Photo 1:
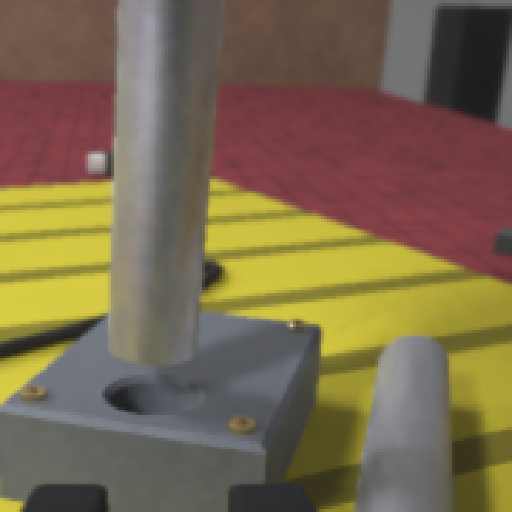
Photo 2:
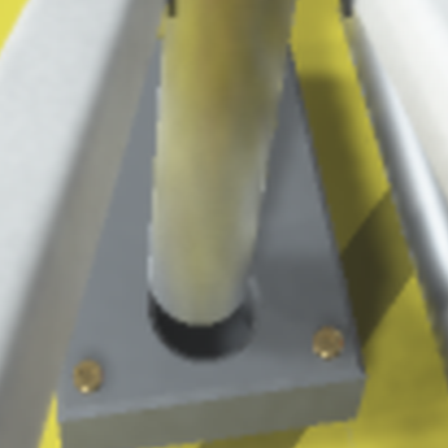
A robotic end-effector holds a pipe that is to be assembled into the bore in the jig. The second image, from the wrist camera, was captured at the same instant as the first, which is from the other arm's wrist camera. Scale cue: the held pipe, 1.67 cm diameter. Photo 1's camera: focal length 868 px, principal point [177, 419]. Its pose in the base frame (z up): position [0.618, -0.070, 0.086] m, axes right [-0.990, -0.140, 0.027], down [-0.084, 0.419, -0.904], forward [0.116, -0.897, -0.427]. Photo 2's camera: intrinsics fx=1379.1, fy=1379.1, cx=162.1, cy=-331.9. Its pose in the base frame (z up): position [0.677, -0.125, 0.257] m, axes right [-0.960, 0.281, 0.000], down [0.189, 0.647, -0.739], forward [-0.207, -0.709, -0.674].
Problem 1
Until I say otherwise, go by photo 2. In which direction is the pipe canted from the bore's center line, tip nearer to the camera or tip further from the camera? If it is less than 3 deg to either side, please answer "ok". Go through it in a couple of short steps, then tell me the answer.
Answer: If it were straight, the pipe would be seen about 24° from end-on
It's seen about 25° from end-on
Its top leans 25 - 24 = 1° further from the camera, so its tip points nearer to the camera
Answer: ok

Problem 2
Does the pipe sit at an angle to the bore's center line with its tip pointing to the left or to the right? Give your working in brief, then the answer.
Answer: Tip at [198, 273]
50 mm back along its center line: [217, 112]
If it were straight, that would be at [204, 116]
The difference has a component of 12.5 px to the right
At about 7.06 px/mm, that's 12.5 / 7.06 = 1.8 mm
Its top leans asin(1.8 / 50) = 2° that way, so its tip points to the left
Answer: left

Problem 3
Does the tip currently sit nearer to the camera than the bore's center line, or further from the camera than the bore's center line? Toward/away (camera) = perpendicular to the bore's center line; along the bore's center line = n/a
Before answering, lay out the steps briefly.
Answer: Photo 2: tip at [198, 273], bore at [204, 304]
Photo 1: tip at [152, 348], bore at [153, 394]
Let g be the gap along the axis, d the offset away from photo 2's camera, and s the offset to the right in photo 2
s ≈ -1.3 mm
In photo 2 it looks 4.6 mm out along the axis: 0.39 g + 0.92 d + 0.01 s = 4.6
In photo 1 it looks 8.5 mm out along the axis: 0.92 g + 0.35 d - 0.19 s = 8.5
Solving: g = 8.4 mm, d = 1.4 mm
Answer: further
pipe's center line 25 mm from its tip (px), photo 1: [159, 215]
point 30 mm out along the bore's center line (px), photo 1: [156, 237]
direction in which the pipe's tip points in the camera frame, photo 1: [-0.07, 0.90, 0.43]
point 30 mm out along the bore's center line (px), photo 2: [208, 220]
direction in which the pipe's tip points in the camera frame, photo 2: [-0.04, 0.75, 0.66]
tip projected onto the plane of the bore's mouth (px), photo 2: [197, 295]
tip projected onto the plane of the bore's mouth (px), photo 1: [151, 390]
